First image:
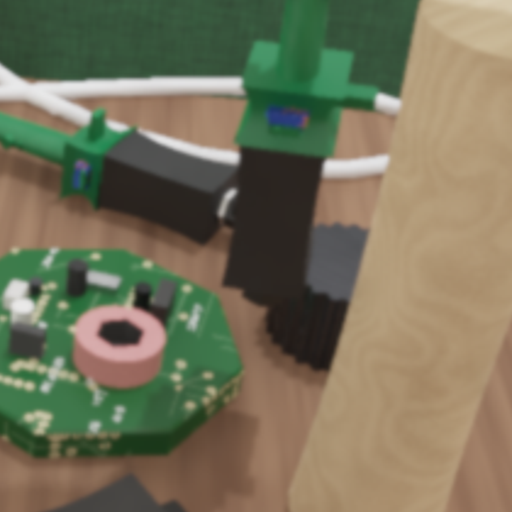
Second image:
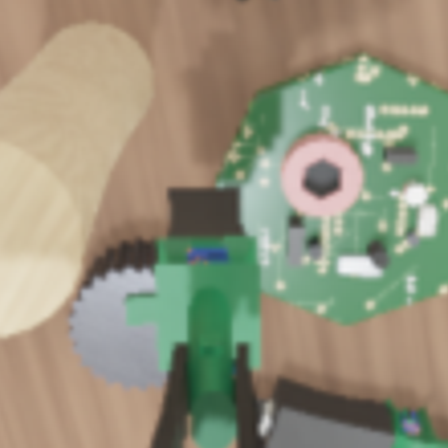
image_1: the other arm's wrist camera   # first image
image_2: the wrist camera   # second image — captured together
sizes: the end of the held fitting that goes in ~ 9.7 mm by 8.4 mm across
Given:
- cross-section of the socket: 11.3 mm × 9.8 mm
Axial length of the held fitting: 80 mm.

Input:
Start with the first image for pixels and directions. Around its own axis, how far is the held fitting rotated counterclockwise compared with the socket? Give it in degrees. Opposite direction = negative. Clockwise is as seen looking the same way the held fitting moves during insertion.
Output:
1
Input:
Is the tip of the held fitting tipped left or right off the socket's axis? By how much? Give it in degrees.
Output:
right, 3°
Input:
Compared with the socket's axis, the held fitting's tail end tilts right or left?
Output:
left
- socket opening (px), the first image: x=120, y=333
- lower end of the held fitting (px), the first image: x=263, y=295
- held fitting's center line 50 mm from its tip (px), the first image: x=298, y=64
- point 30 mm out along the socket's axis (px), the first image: x=135, y=213
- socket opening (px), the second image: x=322, y=179
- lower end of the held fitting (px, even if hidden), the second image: x=205, y=214
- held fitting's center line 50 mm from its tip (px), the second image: x=209, y=319
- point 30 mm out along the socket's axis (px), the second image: x=335, y=225
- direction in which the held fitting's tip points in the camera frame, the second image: [-0.05, -0.30, 0.95]
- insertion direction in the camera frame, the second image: [0.00, -0.30, 0.95]
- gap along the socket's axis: 14.9 mm
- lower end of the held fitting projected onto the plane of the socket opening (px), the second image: x=207, y=192
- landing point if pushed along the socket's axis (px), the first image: x=251, y=351
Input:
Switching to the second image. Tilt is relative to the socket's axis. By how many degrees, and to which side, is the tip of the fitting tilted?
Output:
3° to the left
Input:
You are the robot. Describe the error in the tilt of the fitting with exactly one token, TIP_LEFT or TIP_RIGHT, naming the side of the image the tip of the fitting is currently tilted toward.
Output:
TIP_LEFT
